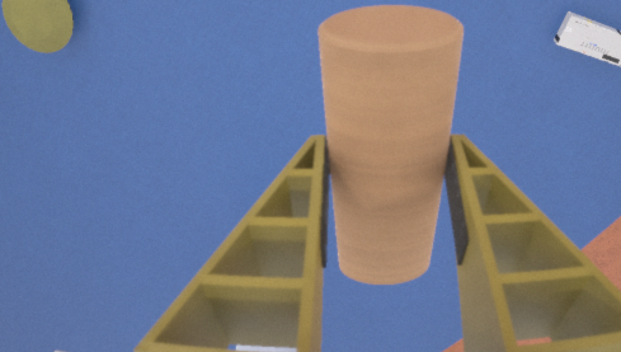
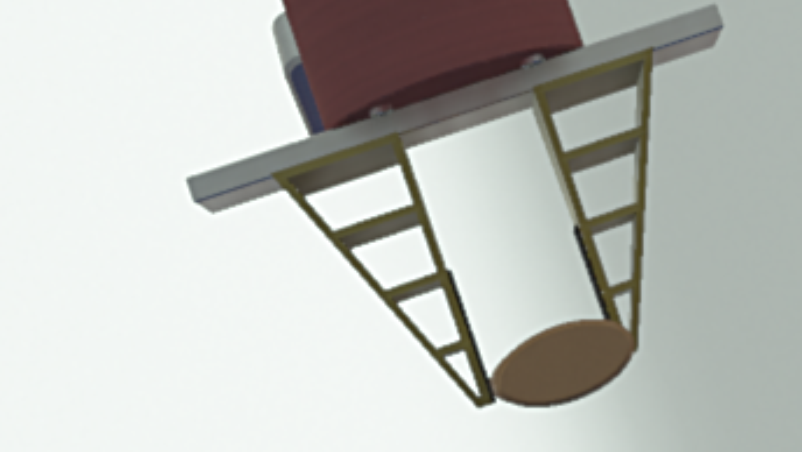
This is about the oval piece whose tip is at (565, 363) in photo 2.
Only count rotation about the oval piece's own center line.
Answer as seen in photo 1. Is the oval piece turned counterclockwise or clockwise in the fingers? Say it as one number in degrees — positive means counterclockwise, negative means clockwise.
0
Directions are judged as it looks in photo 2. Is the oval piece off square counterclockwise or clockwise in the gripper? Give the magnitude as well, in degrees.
0°
